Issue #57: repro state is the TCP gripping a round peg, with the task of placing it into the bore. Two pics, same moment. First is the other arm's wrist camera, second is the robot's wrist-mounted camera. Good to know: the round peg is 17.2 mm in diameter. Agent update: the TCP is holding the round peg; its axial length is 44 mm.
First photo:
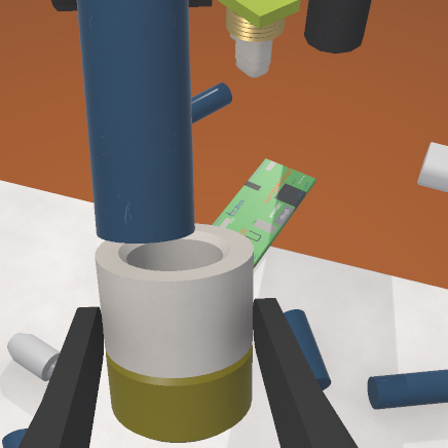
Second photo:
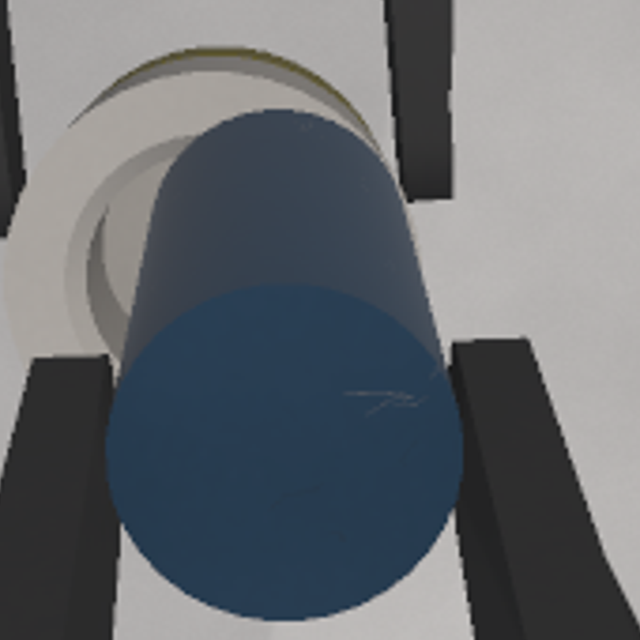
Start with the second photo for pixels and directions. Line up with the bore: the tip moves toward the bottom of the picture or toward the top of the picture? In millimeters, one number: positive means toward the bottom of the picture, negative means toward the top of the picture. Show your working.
Tip at [278, 235], bore at [213, 282]
Gap along the axis ≈ 5.0 mm
Pushed straight in, it lands at [277, 226]
Its miss has a component of 55.9 px toward the top of the picture
Scale that way ≈ 14.28 px/mm
Offset = 55.9 / 14.28 = 3.9 mm
So: 3.9

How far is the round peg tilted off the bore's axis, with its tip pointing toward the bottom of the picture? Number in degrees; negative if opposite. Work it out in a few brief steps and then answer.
Tip at [278, 235]
30 mm back along its center line: [282, 368]
If it were straight, that would be at [282, 312]
The difference has a component of 56.2 px toward the bottom of the picture
At about 18.19 px/mm, that's 56.2 / 18.19 = 3.1 mm
Its rear end leans asin(3.1 / 30) = 6° that way, so its tip points toward the top of the picture
So: -6
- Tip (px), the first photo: [145, 230]
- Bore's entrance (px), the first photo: [174, 248]
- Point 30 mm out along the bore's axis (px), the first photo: [165, 77]
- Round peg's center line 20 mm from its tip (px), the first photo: [139, 111]
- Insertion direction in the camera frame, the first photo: [0.03, 0.90, 0.44]
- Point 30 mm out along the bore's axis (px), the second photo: [201, 366]
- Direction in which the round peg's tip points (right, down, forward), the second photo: [-0.01, -0.28, 0.96]
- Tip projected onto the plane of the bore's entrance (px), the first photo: [147, 257]
